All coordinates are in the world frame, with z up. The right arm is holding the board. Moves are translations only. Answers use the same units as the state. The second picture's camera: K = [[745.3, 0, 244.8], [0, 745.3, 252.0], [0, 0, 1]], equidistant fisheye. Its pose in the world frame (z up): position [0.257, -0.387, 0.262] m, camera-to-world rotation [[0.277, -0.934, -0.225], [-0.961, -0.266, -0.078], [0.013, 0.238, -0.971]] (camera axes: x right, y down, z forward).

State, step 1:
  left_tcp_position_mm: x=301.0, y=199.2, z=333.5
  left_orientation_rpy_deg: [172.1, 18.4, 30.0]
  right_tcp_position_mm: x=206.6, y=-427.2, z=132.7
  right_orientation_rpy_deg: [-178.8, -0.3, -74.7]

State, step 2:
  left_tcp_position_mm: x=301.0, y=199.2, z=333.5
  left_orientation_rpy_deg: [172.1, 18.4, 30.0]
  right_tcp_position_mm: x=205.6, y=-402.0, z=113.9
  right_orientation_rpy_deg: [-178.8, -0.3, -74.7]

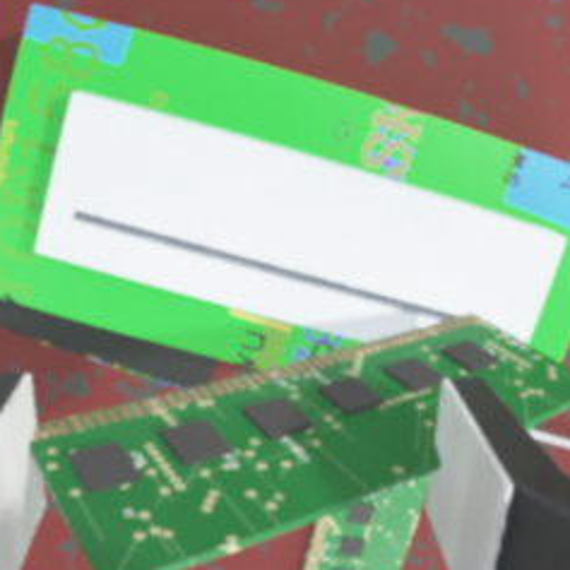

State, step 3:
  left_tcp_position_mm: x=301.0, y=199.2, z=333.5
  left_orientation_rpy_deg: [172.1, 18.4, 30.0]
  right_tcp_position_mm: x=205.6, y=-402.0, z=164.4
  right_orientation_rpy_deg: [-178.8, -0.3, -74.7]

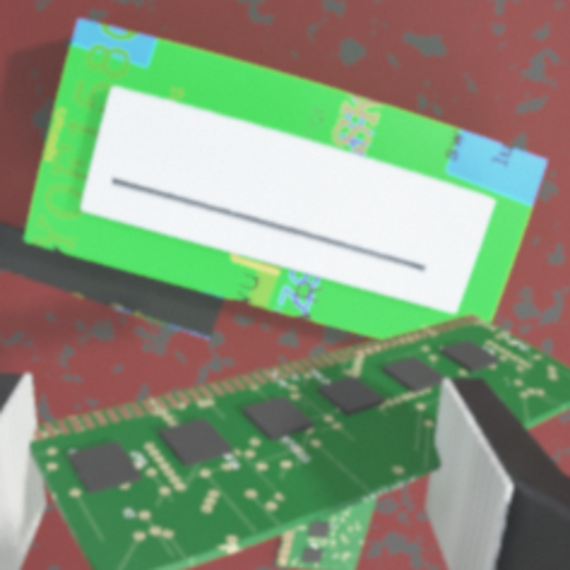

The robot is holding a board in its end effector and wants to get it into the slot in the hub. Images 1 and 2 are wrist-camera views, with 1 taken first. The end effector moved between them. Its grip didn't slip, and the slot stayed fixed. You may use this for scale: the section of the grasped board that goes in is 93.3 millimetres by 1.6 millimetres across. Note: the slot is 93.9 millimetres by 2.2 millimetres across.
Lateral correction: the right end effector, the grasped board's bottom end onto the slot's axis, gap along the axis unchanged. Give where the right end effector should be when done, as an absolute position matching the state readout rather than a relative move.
x=213.1, y=-401.5, z=164.4

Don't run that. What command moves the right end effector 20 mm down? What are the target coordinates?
x=205.6, y=-402.0, z=144.4
